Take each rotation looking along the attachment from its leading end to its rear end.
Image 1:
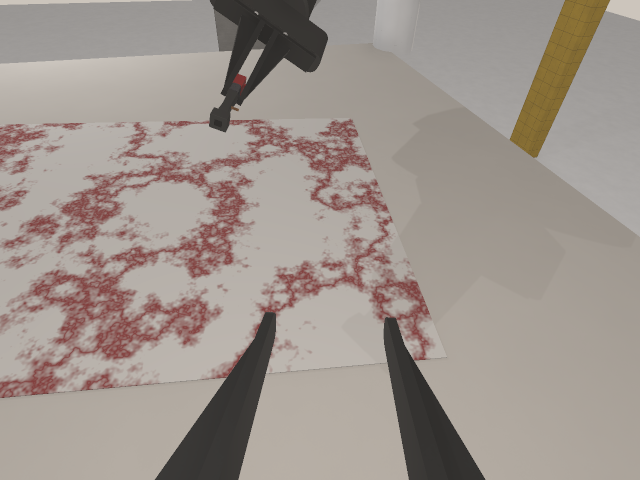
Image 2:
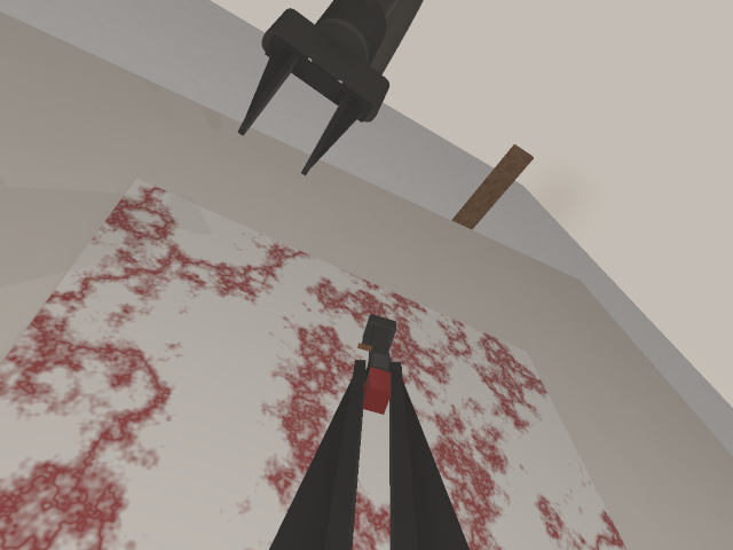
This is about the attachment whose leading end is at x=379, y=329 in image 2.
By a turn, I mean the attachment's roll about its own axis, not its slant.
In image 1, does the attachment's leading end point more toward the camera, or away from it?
toward
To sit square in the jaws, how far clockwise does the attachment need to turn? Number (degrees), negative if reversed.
15
